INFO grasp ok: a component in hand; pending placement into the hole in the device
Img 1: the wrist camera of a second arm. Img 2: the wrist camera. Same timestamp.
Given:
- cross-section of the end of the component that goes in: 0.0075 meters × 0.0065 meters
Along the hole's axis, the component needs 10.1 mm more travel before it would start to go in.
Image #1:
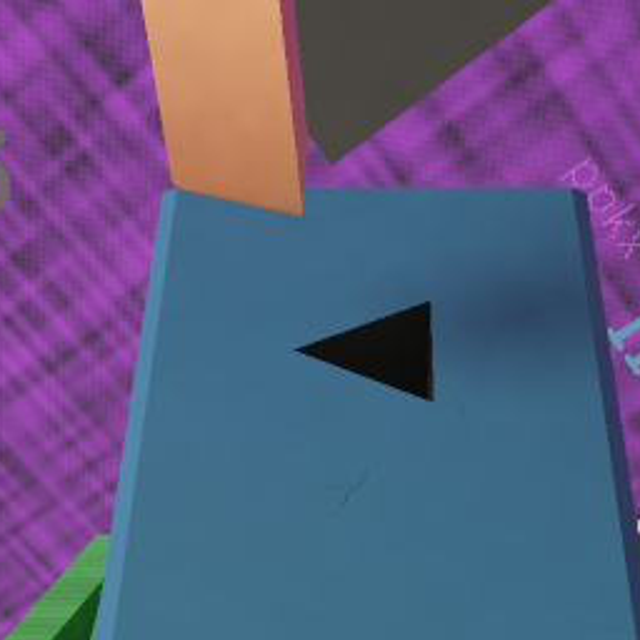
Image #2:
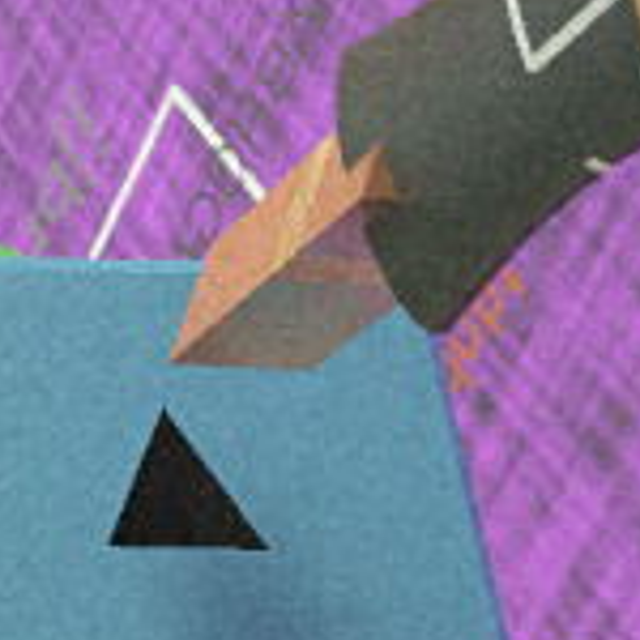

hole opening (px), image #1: [385, 350]
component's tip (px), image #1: [261, 182]
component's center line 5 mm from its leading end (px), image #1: [248, 83]
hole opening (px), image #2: [179, 500]
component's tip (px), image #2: [226, 328]
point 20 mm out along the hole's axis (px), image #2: [327, 393]
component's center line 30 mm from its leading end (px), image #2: [548, 56]
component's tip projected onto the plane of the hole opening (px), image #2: [160, 385]
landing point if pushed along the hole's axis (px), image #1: [271, 349]

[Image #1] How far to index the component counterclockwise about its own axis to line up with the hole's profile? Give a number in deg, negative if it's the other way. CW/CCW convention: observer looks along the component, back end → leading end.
0.0

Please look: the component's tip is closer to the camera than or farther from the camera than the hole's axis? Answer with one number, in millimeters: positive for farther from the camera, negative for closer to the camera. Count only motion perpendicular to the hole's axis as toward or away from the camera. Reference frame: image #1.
0

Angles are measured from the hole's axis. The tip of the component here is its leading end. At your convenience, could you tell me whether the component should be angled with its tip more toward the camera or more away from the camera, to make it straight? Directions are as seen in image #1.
Away

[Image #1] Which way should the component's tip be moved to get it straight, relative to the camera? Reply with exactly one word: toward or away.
away

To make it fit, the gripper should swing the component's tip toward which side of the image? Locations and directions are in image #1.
Left

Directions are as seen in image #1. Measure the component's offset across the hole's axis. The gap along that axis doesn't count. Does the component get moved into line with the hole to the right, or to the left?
right

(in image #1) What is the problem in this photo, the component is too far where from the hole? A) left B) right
A
